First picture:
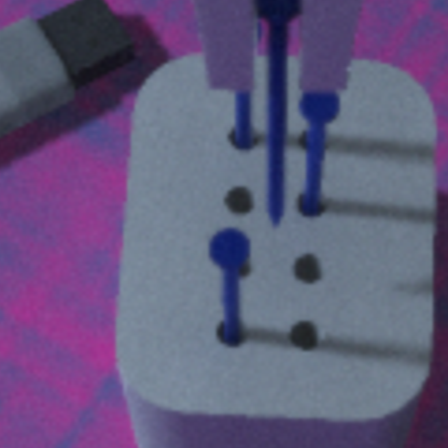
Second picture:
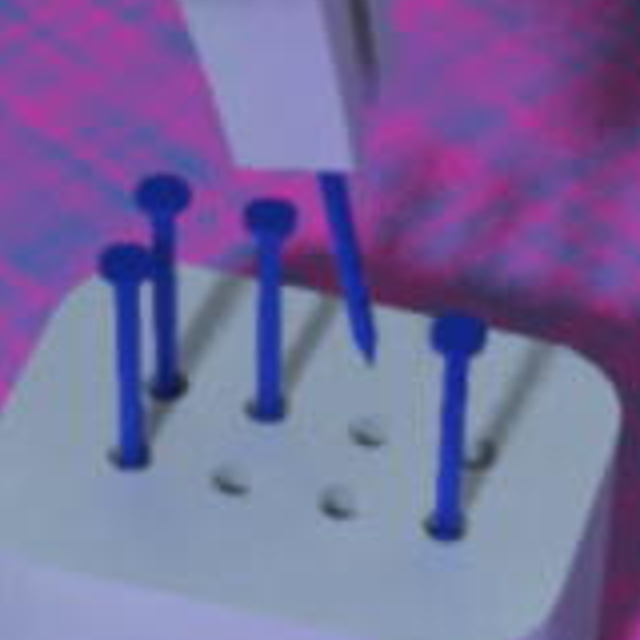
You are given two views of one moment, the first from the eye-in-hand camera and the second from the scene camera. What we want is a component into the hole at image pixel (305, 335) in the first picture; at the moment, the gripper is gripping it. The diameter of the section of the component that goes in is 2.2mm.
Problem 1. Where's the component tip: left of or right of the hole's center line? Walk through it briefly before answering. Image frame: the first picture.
Lower end at (275,228), hole at (305,335)
Gap along the axis ≈ 12.0 mm
Pushed straight in, it lands at (274,274)
Its miss has a component of 35.3 px left
Scale that way ≈ 7.54 px/mm
Offset = 35.3 / 7.54 = 4.7 mm
Final answer: left
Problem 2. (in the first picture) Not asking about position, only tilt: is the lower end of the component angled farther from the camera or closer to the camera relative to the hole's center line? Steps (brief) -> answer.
If it were straight, the component would be seen about 29° from end-on
It's seen about 40° from end-on
Its rear end leans 40 - 29 = 11° farther from the camera, so its lower end points closer to the camera
Final answer: closer
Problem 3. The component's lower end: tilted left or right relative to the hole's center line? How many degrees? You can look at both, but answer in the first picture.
right, 1°
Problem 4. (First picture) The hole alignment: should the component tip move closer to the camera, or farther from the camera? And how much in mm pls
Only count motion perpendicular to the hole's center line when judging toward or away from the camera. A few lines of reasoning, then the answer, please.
The first picture: lower end at (275,228), hole at (305,335)
The second picture: lower end at (371,366), hole at (475,453)
Let g be the gap along the axis, d the offset away from the first picture's camera, and s the offset to the right in the first picture
s ≈ -4.7 mm
In the first picture it looks 12.7 mm out along the axis: 0.42 g + 0.91 d + 0.03 s = 12.7
In the second picture it looks 6.9 mm out along the axis: 0.73 g + 0.16 d + 0.67 s = 6.9
Solving: g = 11.9 mm, d = 8.6 mm
Final answer: closer, 8.6 mm
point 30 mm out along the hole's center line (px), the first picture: (316,217)
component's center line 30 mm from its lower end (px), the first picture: (278,33)
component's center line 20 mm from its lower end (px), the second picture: (332,184)
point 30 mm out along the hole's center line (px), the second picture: (492,193)
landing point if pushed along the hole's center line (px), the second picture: (367,466)
